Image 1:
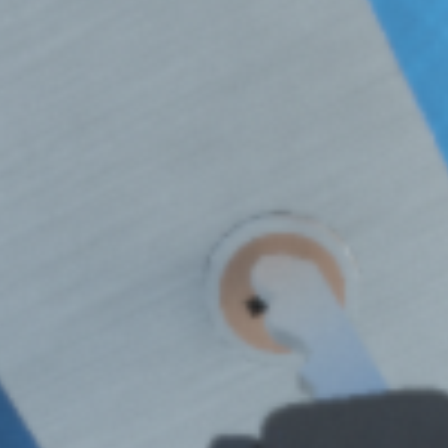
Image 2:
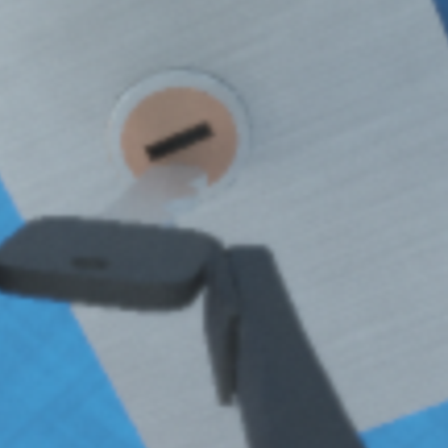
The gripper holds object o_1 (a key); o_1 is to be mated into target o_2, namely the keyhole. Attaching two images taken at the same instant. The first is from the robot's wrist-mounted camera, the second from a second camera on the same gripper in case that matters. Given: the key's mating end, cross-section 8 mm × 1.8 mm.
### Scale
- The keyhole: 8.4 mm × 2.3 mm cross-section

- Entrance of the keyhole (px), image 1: (282, 293)
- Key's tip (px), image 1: (272, 262)
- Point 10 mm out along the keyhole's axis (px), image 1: (284, 324)
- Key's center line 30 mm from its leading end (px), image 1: (352, 408)
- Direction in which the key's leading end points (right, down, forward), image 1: [-0.28, -0.52, 0.80]
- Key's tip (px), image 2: (186, 172)
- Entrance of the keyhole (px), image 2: (179, 141)
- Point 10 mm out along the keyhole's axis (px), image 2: (181, 175)
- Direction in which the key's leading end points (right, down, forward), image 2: [0.28, -0.24, 0.93]
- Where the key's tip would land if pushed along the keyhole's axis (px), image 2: (186, 170)
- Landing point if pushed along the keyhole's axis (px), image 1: (272, 260)

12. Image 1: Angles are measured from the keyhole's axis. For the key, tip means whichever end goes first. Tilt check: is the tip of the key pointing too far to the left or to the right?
left

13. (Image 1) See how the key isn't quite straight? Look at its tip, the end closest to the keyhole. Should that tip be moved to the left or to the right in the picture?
Right

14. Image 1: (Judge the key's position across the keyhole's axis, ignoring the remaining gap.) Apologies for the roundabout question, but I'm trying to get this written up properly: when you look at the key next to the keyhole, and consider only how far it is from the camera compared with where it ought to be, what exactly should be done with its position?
Move it farther from the camera

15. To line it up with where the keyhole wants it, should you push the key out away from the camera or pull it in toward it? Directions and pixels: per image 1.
Push out

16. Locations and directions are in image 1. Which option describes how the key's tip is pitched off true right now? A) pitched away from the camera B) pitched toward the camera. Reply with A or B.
B

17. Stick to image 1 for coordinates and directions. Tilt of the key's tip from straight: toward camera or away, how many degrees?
Toward, 11°

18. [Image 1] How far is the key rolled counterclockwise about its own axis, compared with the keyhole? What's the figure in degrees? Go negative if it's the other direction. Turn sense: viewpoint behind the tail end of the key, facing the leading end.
-26

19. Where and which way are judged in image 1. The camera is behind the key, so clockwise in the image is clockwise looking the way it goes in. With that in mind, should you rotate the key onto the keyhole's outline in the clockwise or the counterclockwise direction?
Rotate it in the counterclockwise direction.
